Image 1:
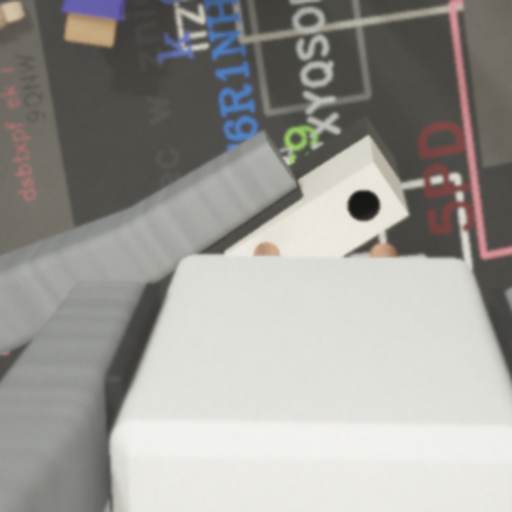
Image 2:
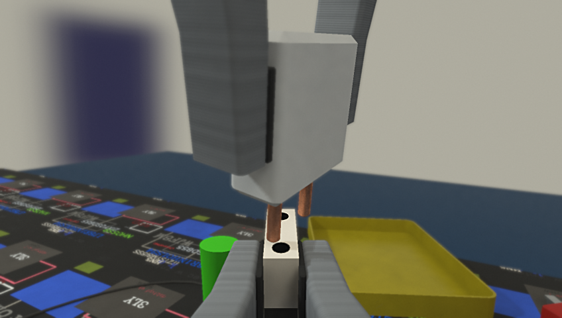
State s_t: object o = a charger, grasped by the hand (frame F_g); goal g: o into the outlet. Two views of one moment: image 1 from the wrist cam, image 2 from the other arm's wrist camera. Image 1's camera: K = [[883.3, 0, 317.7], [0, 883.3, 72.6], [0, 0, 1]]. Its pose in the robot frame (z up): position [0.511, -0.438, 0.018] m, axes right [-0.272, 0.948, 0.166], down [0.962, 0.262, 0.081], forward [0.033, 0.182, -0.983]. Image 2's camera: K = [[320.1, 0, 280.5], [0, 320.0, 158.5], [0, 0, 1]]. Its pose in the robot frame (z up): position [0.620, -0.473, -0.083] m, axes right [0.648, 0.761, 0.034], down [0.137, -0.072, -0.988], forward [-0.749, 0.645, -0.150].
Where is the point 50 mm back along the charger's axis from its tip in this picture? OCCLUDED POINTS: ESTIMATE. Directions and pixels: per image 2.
(300, 73)
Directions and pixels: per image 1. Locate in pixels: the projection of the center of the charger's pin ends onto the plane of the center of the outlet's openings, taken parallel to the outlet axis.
(325, 249)
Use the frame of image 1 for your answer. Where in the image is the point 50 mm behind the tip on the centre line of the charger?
(322, 445)
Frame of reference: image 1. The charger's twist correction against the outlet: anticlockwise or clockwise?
The twist correction is anticlockwise.
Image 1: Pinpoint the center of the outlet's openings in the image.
(315, 235)
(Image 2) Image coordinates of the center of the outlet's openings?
(281, 230)
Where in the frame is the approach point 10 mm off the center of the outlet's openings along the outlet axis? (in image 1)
(313, 258)
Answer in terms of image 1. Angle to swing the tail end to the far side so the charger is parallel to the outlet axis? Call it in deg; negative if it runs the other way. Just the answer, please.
-3
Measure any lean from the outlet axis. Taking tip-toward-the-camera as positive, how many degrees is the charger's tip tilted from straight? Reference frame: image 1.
3 degrees
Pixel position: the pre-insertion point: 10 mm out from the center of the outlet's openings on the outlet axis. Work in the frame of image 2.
(281, 204)
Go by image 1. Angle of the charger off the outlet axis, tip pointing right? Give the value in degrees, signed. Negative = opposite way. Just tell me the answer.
-1
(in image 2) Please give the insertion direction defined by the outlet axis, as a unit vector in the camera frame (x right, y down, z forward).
[0.00, 0.94, 0.35]
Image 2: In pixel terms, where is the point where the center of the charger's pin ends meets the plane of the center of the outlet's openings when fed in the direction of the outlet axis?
(289, 230)
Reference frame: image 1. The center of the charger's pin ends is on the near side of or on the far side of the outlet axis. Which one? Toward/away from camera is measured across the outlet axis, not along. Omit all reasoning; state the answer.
far side
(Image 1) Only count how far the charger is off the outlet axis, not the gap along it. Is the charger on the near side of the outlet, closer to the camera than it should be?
No
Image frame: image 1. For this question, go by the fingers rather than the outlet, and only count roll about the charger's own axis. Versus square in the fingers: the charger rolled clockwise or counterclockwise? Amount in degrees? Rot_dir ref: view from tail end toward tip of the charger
0 degrees
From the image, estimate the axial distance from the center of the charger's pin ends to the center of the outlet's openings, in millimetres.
2 mm
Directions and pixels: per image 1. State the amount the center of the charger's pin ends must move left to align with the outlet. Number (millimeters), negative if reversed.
+2
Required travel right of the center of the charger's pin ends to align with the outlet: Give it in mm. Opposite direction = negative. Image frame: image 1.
-2
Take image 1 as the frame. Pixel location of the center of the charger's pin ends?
(324, 253)
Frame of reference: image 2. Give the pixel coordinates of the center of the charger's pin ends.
(289, 226)
